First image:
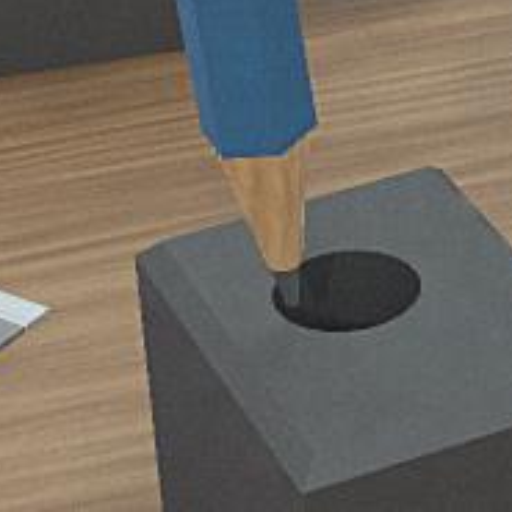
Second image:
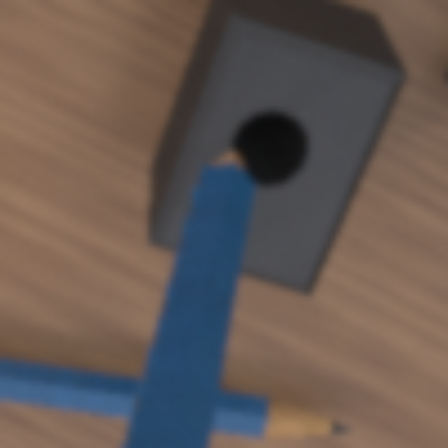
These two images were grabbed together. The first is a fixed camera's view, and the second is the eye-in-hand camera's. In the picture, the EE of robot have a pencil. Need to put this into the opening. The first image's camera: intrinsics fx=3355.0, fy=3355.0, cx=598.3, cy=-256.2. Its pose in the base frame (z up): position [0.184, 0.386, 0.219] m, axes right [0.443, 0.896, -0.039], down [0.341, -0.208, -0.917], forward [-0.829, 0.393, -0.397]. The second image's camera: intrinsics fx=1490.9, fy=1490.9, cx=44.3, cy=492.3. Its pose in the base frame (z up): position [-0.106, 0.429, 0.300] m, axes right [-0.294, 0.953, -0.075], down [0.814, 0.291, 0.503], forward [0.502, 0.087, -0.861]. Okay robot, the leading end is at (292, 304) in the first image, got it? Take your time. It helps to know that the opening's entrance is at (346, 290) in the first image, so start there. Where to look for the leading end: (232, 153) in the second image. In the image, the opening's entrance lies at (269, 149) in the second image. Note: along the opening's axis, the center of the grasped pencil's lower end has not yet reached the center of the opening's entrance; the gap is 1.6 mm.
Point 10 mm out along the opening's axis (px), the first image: (338, 186)
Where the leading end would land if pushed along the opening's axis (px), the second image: (232, 150)
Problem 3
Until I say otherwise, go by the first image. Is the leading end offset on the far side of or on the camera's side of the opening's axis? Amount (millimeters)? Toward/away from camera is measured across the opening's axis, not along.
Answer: Camera's side, 3.7 mm
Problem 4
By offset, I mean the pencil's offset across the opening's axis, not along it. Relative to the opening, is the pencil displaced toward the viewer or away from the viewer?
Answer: Toward the viewer
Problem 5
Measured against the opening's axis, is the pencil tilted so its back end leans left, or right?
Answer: Left
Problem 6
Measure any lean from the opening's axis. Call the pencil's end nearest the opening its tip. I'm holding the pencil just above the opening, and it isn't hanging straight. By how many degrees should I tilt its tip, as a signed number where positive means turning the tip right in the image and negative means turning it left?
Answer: -4°
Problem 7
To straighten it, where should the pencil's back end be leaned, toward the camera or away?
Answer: It should be leaned away from the camera.
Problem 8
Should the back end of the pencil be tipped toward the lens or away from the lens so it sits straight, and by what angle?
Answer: Away from the lens, 4°
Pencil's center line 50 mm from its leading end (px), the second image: (204, 274)
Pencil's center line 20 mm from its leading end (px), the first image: (255, 103)
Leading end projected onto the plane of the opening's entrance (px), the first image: (293, 320)
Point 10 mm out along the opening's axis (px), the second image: (273, 169)
